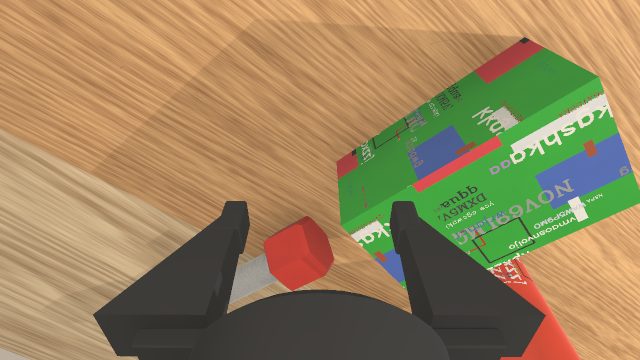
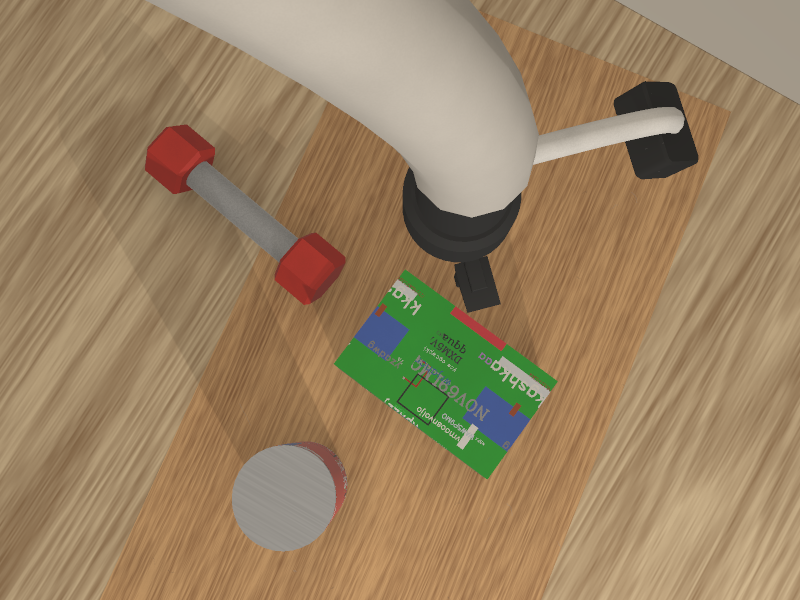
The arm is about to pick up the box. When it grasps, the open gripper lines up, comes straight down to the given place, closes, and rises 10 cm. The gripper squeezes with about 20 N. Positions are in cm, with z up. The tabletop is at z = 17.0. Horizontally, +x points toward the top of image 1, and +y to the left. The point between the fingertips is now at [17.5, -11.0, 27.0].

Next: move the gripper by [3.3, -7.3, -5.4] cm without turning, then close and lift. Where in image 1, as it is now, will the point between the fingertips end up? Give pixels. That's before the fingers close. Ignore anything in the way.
[468, 90]

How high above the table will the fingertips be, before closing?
4.6 cm

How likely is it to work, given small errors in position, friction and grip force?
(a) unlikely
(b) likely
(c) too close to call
a

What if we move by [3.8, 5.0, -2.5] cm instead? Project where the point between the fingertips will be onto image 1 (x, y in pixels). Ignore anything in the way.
[199, 107]

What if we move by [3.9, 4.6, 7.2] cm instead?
[85, 297]
